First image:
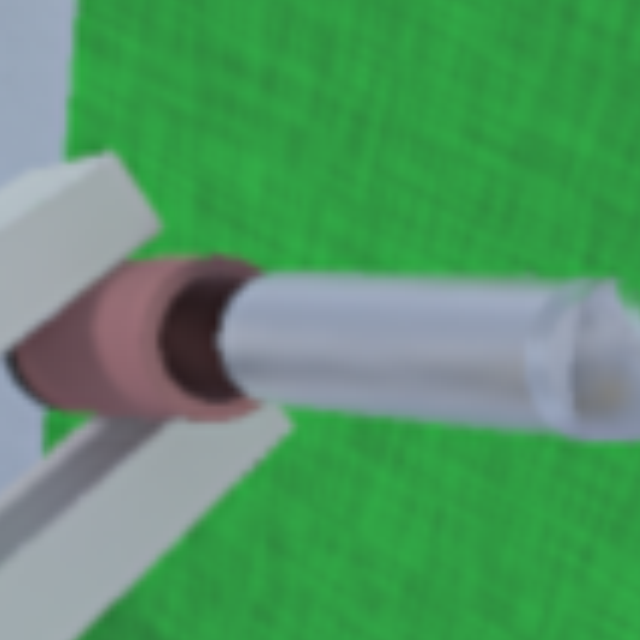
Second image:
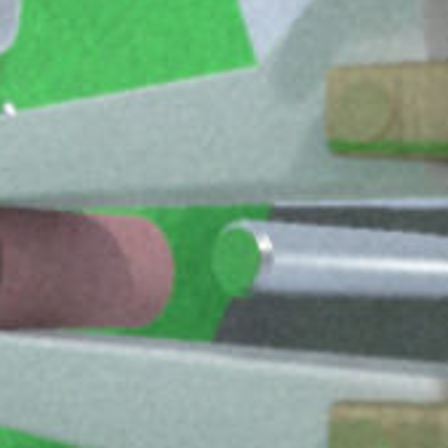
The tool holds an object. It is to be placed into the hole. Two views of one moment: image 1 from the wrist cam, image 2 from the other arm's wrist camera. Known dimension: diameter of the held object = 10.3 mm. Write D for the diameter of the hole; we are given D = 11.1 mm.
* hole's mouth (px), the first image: (219, 338)
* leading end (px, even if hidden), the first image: (277, 337)
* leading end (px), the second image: (236, 258)
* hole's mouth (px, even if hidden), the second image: (130, 271)
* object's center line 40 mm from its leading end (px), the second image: (411, 266)
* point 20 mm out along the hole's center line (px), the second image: (233, 274)
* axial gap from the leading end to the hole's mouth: 17 mm
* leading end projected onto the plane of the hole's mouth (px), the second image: (147, 254)
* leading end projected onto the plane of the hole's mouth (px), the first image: (180, 337)
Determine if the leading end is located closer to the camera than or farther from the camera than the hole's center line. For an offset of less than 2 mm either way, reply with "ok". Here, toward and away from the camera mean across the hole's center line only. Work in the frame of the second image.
closer
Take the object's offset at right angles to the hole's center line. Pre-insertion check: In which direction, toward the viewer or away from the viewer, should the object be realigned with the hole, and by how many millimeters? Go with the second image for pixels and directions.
Away from the viewer, 3 mm
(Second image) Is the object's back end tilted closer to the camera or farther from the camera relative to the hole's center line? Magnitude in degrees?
closer, 2°
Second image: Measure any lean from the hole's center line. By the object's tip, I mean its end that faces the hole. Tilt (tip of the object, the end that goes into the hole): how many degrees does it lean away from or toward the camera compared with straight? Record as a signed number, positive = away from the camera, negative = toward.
2°
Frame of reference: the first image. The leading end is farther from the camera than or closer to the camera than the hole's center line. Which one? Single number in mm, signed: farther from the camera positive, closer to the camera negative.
-4
